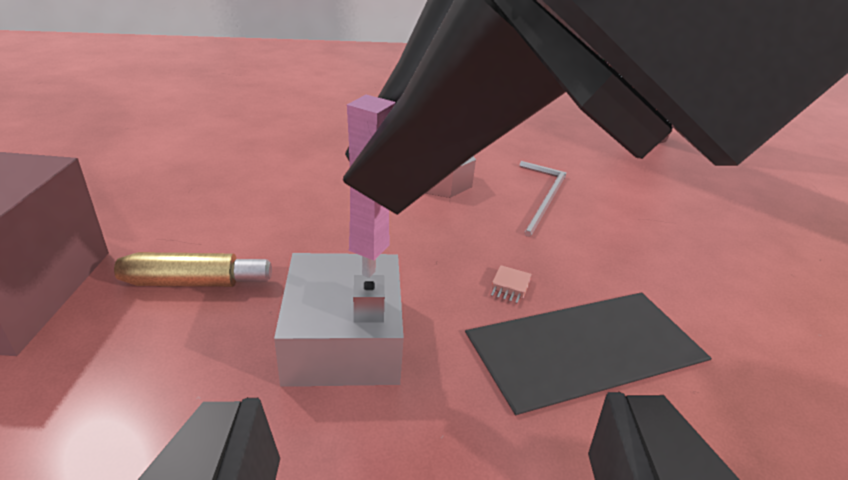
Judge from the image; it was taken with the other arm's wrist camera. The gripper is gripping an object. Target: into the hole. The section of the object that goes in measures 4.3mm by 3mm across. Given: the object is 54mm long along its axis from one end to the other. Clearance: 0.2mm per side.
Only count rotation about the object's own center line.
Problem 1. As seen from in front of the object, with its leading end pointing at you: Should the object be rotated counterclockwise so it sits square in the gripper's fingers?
No
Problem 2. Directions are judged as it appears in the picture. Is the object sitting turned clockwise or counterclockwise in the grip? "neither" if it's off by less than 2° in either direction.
Clockwise
